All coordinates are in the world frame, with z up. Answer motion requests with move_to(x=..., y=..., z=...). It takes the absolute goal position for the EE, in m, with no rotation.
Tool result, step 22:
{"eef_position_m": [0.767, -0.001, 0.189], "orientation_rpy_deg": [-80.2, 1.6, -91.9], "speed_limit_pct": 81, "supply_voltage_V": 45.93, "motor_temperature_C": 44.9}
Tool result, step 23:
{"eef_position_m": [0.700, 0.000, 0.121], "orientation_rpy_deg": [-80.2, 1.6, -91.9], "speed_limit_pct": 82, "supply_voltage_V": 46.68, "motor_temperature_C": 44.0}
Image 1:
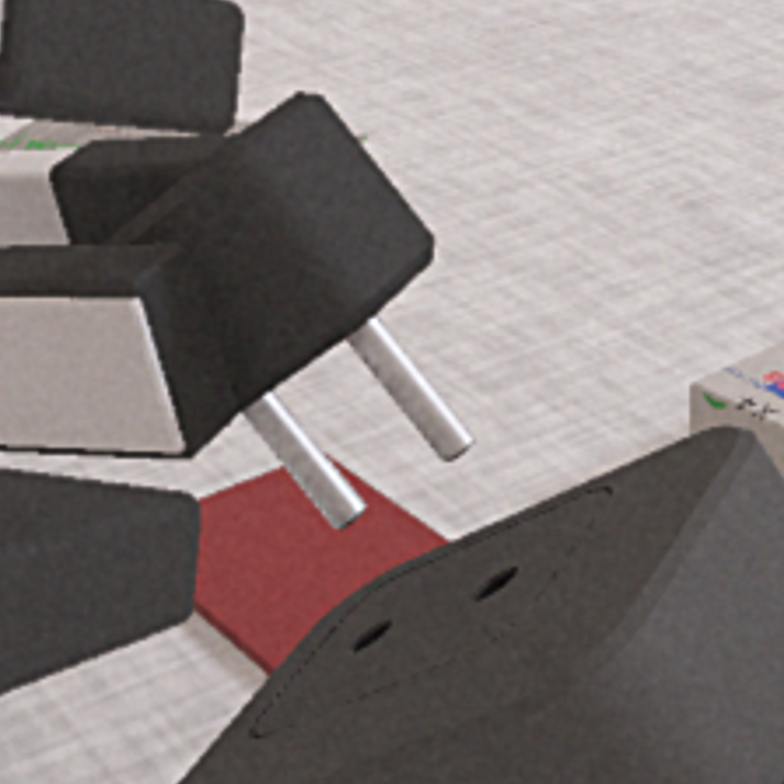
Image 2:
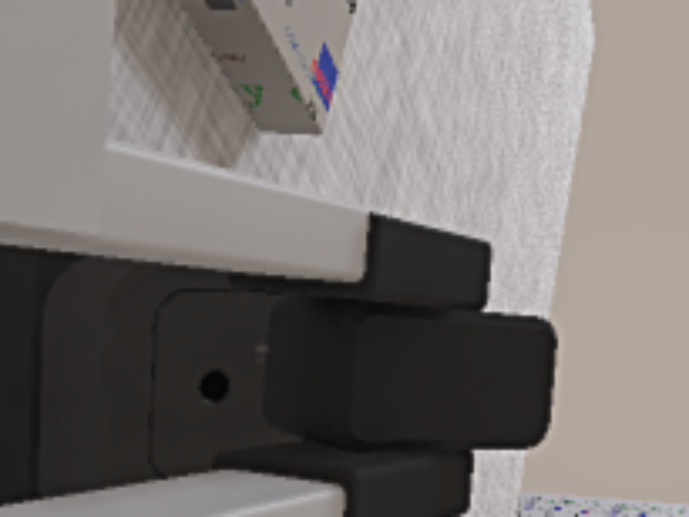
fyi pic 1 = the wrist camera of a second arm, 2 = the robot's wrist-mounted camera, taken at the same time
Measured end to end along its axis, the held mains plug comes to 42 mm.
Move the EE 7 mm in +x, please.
move_to(x=0.707, y=0.000, z=0.121)
